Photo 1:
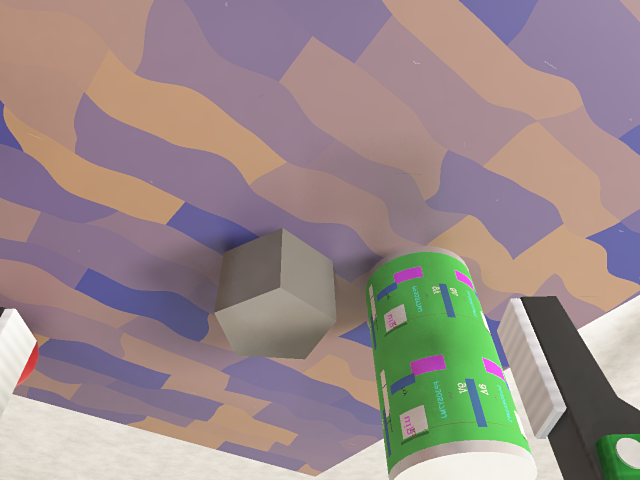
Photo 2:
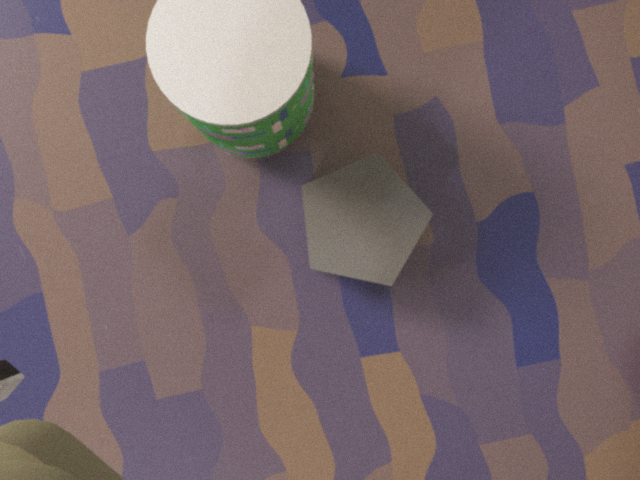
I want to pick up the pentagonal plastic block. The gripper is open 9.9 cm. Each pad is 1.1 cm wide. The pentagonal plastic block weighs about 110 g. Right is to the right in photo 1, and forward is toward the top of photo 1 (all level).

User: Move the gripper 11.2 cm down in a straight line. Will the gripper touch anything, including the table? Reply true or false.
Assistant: false
